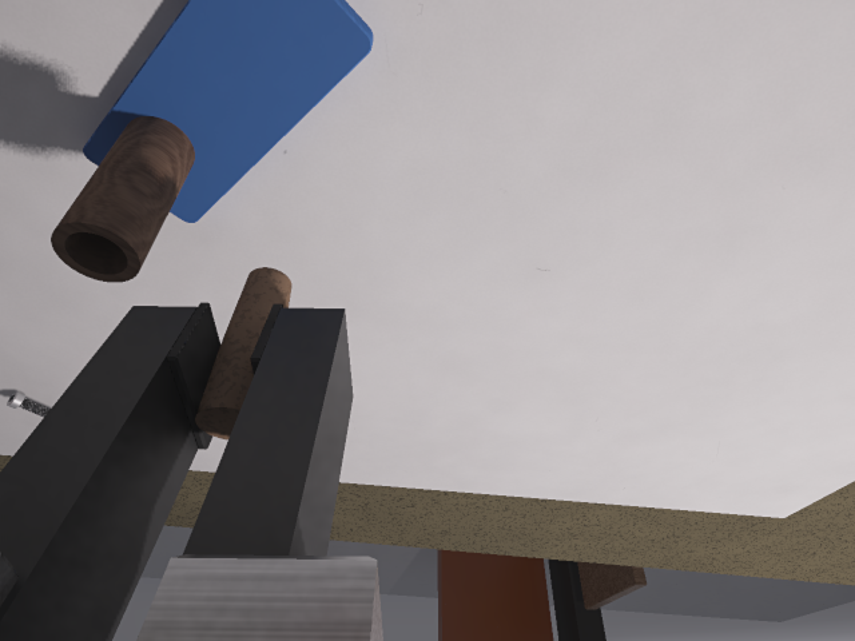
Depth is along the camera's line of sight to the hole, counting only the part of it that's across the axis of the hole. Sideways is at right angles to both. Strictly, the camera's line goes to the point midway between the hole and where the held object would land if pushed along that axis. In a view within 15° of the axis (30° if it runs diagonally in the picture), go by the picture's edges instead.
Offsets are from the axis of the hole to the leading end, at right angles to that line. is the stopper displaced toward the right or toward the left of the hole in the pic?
toward the right
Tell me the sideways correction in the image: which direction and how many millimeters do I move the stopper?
Left, 36.2 mm
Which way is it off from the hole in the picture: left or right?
Right
